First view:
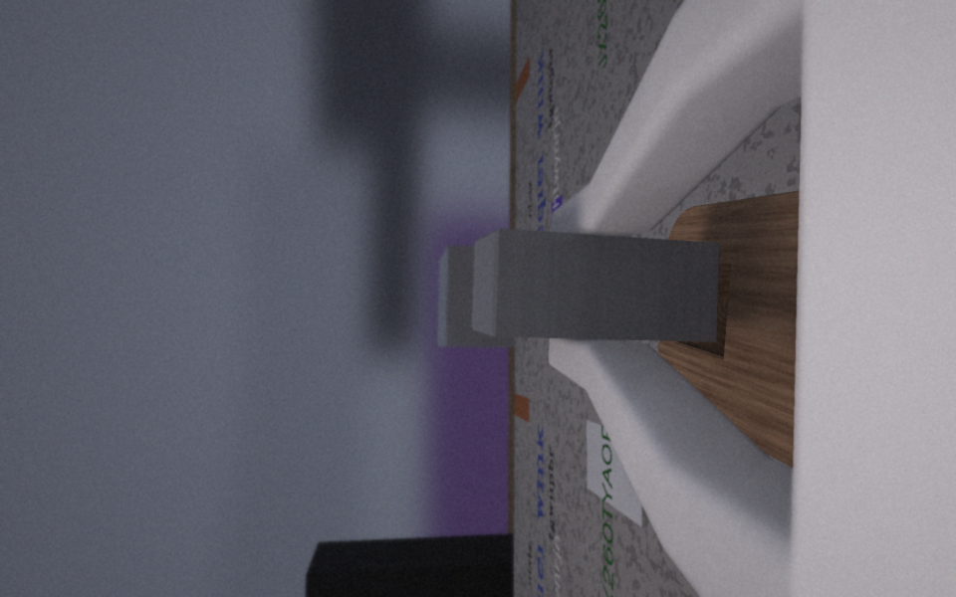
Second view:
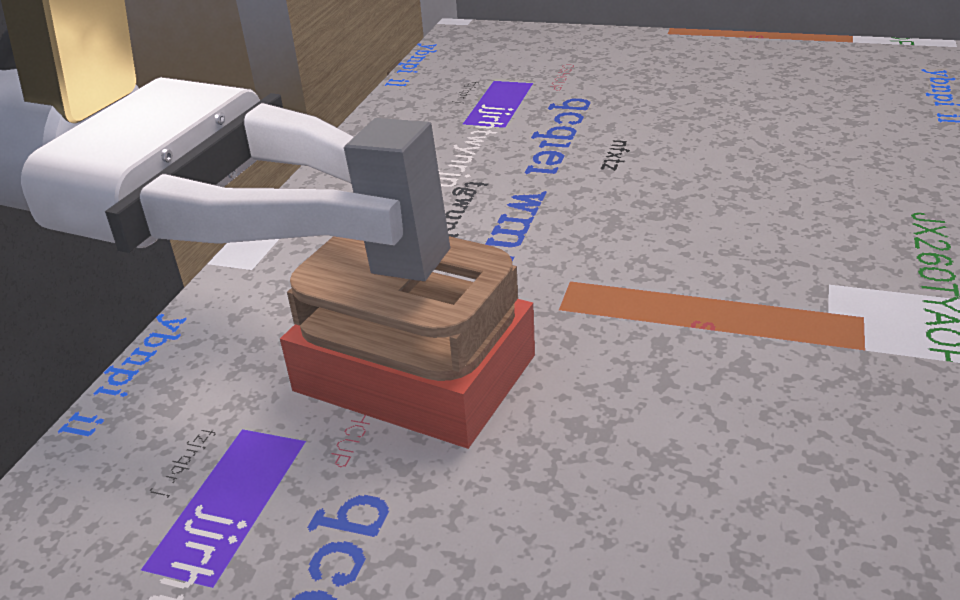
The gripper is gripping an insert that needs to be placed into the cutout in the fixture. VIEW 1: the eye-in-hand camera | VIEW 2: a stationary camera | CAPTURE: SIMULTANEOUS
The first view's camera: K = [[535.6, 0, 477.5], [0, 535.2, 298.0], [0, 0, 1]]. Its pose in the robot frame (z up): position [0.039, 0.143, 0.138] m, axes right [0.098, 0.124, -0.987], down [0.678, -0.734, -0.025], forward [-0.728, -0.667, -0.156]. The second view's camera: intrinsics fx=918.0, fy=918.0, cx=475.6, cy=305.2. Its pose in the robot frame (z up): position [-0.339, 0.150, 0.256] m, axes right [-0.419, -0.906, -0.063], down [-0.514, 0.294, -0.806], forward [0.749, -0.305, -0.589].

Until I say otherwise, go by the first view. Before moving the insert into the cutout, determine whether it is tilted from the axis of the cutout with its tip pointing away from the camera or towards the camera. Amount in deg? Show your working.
Tip at (691, 292)
50 mm back along its center line: (500, 284)
If it were straight, that would be at (498, 287)
The difference has a component of 2.0 px towards the camera
At about 0.82 px/mm, that's 2.0 / 0.82 = 2.4 mm
Its tail end leans asin(2.4 / 50) = 3° that way, so its tip points away from the camera
Answer: away, 3 deg
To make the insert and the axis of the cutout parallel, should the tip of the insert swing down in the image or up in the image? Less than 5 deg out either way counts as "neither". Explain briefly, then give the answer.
Tip at (691, 292)
50 mm back along its center line: (500, 284)
If it were straight, that would be at (498, 287)
The difference has a component of 2.7 px up in the image
At about 4.21 px/mm, that's 2.7 / 4.21 = 0.6 mm
Its tail end leans asin(0.6 / 50) = 1° that way, so its tip points down in the image
Answer: neither
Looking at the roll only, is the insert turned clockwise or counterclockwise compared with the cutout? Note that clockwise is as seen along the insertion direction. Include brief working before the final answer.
Across its tip, its midline runs from (689, 335) to (692, 250)
Matched to the cutout, that would run from (687, 334) to (694, 250)
So it's rolled about 5° counterclockwise
Answer: counterclockwise
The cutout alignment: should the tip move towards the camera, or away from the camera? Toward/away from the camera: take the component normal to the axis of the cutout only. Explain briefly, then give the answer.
The first view: tip at (691, 292), cutout at (700, 307)
The second view: tip at (411, 262), cutout at (441, 280)
Let g be the gap along the axis, d the offset away from the first view's camera, and s the offset downward in the first view
s ≈ -3.7 mm
In the first view it looks 2.2 mm out along the axis: 0.85 g + 0.52 d + 0.01 s = 2.2
In the second view it looks -10.8 mm across the axis (right is positive): 0.88 d + 0.47 s = -10.8
Solving: g = 8.9 mm, d = -10.3 mm
Answer: away
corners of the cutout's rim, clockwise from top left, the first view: (680, 263), (729, 265), (722, 357), (675, 341)
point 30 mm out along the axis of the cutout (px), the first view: (596, 304)
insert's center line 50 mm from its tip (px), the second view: (389, 144)
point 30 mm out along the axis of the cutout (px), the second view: (434, 214)
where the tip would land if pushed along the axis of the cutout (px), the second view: (413, 281)
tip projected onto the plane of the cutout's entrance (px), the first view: (723, 293)
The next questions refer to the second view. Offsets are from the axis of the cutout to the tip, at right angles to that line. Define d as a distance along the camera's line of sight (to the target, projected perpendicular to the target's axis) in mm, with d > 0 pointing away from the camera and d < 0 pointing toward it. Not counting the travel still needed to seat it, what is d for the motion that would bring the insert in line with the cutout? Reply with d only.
-1.7
